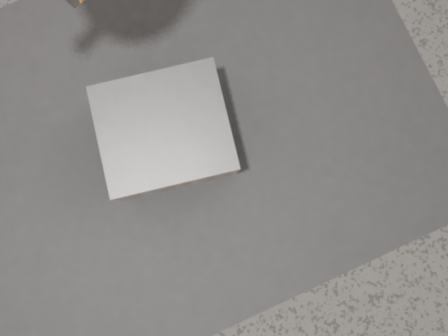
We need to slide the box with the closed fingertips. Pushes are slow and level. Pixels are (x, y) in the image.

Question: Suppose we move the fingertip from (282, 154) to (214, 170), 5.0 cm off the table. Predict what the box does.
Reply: It slides, and turns clockwise by about 15° (seen from above).
